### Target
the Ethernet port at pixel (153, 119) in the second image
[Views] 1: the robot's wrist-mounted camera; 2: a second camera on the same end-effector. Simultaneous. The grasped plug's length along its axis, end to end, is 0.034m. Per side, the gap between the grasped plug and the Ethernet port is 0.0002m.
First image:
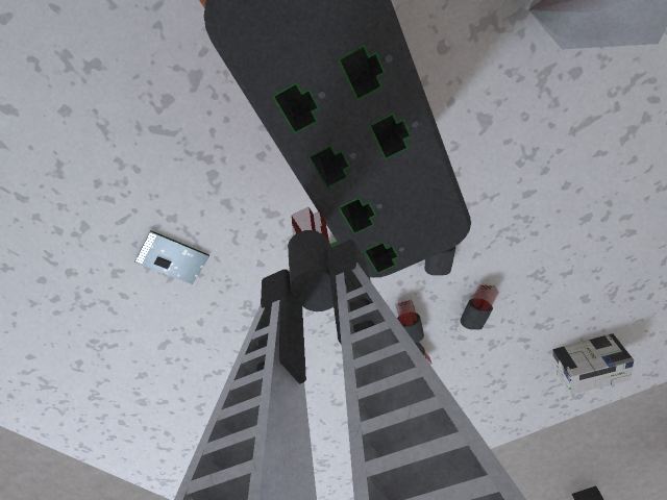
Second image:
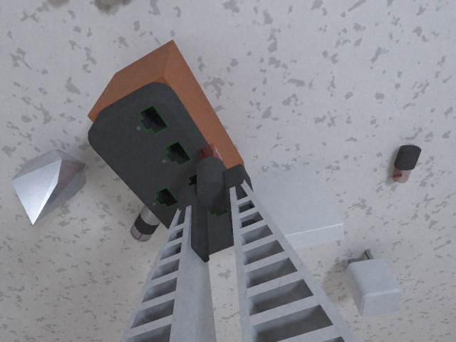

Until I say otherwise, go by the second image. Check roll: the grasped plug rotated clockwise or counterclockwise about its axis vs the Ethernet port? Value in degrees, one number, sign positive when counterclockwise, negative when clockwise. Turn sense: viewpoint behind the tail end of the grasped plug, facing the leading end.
-1
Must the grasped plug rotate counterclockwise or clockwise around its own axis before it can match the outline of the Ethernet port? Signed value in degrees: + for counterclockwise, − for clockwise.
+1
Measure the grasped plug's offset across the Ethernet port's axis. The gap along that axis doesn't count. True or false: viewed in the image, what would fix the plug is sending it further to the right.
False
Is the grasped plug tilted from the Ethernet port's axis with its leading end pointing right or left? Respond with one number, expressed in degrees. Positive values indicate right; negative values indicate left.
+1
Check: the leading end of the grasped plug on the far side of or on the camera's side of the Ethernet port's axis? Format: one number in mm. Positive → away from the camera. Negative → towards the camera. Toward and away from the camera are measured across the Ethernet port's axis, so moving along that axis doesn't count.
+15.2
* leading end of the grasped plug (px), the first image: (308, 222)
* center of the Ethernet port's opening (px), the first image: (380, 258)
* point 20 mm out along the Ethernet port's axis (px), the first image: (391, 294)
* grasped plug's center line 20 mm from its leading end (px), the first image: (312, 260)
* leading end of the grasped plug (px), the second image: (212, 154)
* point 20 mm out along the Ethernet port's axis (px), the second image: (148, 141)
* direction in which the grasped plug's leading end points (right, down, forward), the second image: [-0.05, -0.57, 0.82]
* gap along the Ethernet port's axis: 2.1 mm
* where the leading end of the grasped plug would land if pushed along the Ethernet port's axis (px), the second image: (212, 151)
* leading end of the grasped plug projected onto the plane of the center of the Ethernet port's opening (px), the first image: (307, 219)
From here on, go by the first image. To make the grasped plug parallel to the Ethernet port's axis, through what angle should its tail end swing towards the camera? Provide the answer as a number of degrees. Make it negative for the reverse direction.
+1
